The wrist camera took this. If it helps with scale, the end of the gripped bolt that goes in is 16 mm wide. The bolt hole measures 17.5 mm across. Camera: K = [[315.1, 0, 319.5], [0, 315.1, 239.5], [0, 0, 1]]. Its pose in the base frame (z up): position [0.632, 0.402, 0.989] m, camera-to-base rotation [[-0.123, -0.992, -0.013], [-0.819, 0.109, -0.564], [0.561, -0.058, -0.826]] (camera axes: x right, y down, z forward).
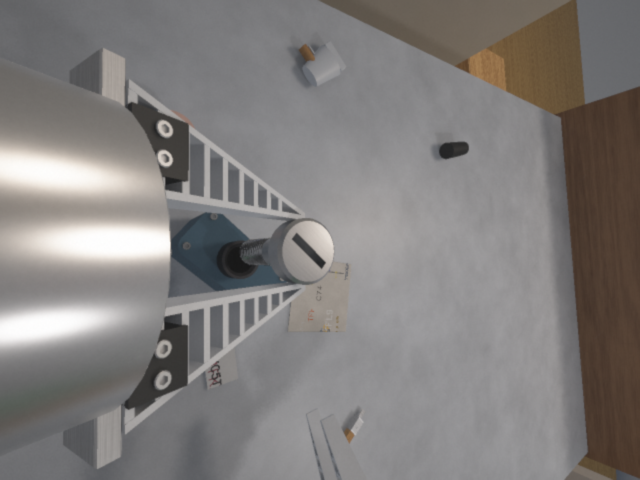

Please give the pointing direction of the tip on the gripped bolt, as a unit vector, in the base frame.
[0.02, 0.00, -1.00]
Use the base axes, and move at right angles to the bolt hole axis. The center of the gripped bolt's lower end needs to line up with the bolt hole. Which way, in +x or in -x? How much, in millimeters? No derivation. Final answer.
-x, 4.4 mm
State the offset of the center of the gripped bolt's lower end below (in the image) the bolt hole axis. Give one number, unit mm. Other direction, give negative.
-4.7
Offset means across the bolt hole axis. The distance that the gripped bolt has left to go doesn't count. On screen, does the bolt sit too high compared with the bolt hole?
Yes
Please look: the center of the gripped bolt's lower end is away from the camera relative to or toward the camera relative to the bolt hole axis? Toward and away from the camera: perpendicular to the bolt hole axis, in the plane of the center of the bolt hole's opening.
away
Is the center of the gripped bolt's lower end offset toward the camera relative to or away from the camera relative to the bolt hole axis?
away
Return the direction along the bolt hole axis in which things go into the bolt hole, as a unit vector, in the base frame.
[0.00, 0.00, -1.00]
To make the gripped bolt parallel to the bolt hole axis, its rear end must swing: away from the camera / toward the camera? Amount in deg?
0°
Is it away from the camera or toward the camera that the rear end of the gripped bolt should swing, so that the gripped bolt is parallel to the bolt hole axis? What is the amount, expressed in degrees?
0°
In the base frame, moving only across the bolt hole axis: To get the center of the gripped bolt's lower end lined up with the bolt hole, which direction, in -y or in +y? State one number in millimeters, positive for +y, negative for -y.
+3.5
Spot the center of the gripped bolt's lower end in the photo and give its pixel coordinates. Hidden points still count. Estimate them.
[251, 251]
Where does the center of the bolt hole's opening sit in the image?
[241, 259]
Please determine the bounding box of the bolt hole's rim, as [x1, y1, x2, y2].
[228, 246, 254, 273]
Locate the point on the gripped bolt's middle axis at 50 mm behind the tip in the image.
[289, 251]
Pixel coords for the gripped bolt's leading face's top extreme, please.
[250, 240]
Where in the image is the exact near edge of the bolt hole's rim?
[228, 260]
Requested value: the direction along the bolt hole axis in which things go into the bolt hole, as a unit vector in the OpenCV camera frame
[-0.56, 0.06, 0.83]
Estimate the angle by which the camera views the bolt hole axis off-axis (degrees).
20°
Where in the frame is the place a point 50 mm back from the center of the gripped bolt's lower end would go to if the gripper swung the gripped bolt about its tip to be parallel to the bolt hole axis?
[289, 249]
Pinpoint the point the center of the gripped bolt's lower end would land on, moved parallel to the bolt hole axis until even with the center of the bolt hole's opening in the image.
[245, 252]
